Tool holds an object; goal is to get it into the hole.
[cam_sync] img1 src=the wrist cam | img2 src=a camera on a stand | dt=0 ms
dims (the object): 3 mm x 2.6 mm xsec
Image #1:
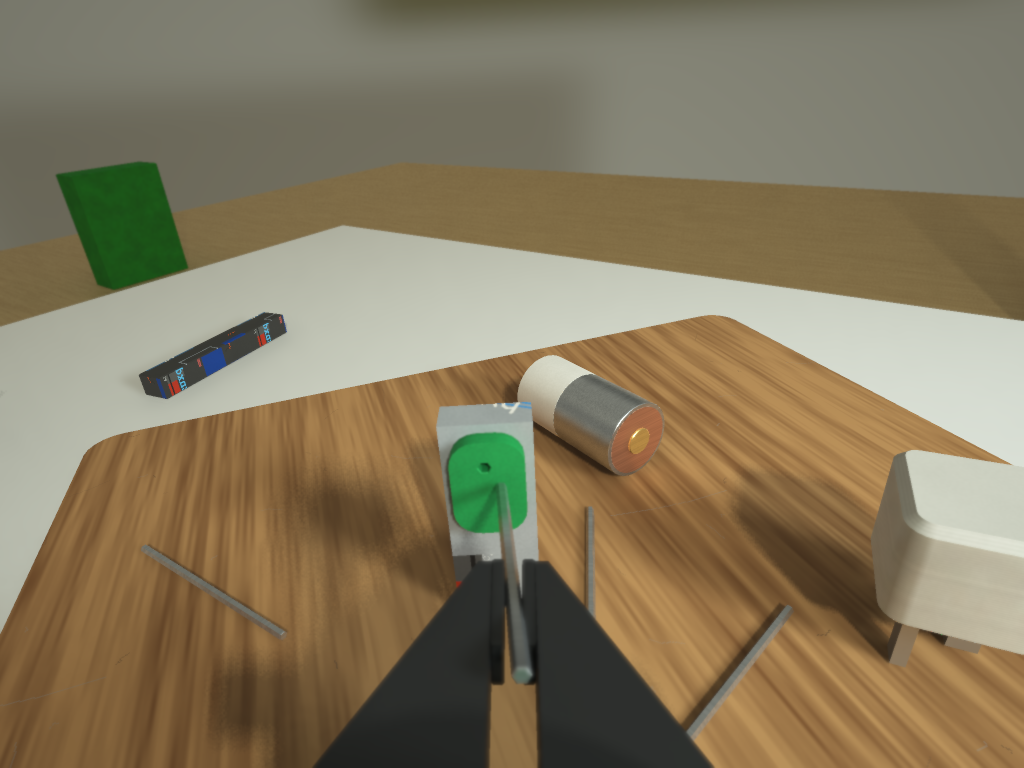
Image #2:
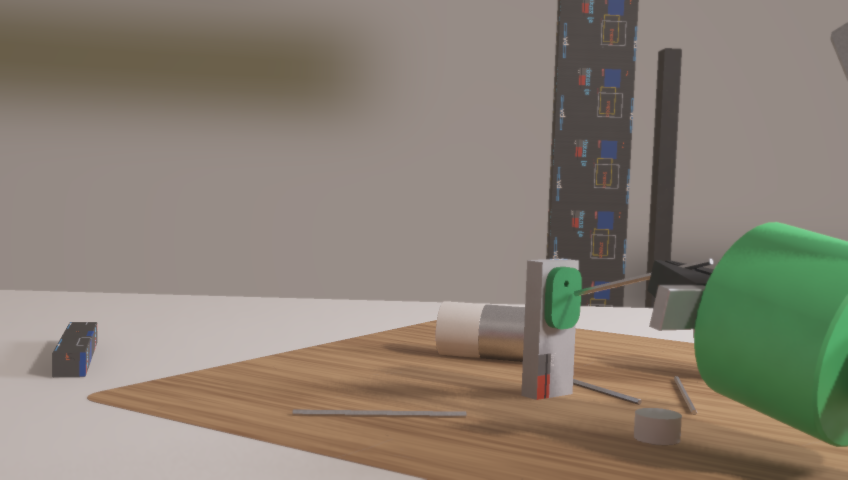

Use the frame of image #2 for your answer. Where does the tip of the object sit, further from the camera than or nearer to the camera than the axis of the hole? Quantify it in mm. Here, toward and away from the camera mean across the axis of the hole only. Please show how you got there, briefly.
Image #2: tip at (575,293), hole at (566,284)
Image #1: tip at (501,486), hole at (484,468)
Let g be the gap along the axis, d the offset away from image #2's camera, and s the offset downward in image #2
s ≈ 4.2 mm
In image #2 it looks 5.1 mm out along the axis: 0.74 g + 0.67 d = 5.1
In image #1 it looks 4.8 mm across the axis (right is positive): 1.0 d - 0.05 s = 4.8
Solving: g = 2.4 mm, d = 5.0 mm
Final answer: further, 5.0 mm
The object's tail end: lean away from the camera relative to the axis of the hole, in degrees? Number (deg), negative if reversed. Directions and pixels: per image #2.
0
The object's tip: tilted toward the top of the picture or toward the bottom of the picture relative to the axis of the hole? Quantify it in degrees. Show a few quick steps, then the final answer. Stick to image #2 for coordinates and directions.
Tip at (575,293)
50 mm back along its center line: (656,274)
If it were straight, that would be at (655,306)
The difference has a component of 32.0 px toward the top of the picture
At about 2.14 px/mm, that's 32.0 / 2.14 = 15.0 mm
Its tail end leans asin(15.0 / 50) = 17° that way, so its tip points toward the bottom of the picture
Final answer: down, 17 degrees
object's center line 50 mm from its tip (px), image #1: (511,576)
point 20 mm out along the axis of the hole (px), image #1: (482,516)
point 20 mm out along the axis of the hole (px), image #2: (596,288)
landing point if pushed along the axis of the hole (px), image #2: (571,293)
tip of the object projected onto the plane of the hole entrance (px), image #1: (501,481)
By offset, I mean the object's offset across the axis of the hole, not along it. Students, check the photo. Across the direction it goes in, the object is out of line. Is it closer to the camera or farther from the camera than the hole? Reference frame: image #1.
Farther
